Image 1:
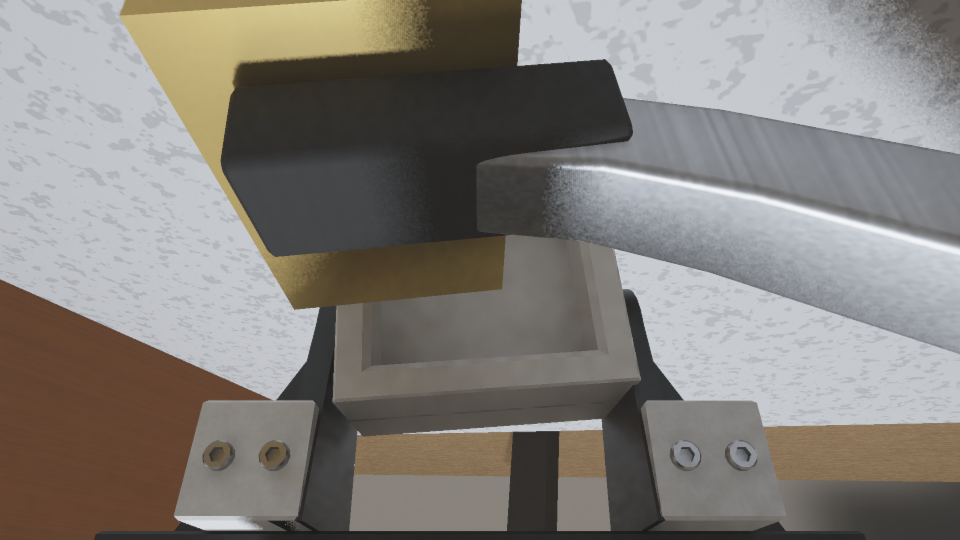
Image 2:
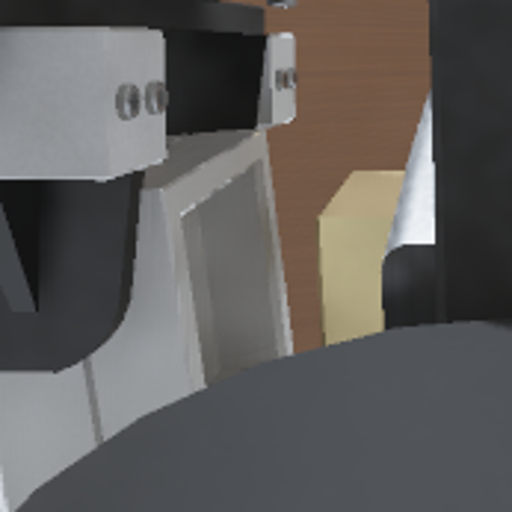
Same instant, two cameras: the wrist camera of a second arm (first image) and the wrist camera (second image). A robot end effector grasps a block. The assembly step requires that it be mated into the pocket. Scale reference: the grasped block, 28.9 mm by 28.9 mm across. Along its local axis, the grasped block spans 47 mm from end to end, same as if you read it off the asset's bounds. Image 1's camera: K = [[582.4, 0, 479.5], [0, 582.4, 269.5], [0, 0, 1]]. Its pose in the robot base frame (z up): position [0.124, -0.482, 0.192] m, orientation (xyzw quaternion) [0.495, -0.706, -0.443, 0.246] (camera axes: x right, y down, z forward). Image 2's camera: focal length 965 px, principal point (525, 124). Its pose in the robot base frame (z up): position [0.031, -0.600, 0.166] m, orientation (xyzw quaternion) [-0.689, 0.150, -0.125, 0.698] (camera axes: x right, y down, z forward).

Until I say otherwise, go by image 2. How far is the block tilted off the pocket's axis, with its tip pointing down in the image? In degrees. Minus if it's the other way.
-4

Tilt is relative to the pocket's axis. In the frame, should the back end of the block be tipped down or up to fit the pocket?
up

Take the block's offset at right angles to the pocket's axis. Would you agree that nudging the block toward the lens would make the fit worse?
No

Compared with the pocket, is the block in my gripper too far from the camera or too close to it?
It's too far from the camera.

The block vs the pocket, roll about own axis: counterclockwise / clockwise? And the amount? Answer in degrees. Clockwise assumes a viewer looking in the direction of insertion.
counterclockwise, 2°

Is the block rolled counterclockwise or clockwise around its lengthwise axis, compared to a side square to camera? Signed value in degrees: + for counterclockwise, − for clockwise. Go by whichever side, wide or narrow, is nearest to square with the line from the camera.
20

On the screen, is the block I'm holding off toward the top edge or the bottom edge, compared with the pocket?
top

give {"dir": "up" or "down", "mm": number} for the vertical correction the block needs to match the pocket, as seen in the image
{"dir": "down", "mm": 3}
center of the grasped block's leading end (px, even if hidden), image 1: (395, 219)
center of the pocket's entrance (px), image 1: (477, 254)
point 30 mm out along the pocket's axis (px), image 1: (477, 141)
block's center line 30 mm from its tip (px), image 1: (362, 57)
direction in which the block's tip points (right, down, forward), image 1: [0.00, 0.52, 0.86]
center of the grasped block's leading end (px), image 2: (336, 274)
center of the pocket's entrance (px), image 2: (242, 302)
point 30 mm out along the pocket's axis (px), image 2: (433, 287)
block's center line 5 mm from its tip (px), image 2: (366, 273)
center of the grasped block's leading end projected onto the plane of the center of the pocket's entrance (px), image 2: (265, 279)
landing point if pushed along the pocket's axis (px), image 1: (404, 256)

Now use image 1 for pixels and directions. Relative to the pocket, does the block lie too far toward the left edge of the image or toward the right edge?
It lies too far toward the left edge.

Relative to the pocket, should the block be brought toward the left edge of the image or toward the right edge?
It should be brought toward the right edge.
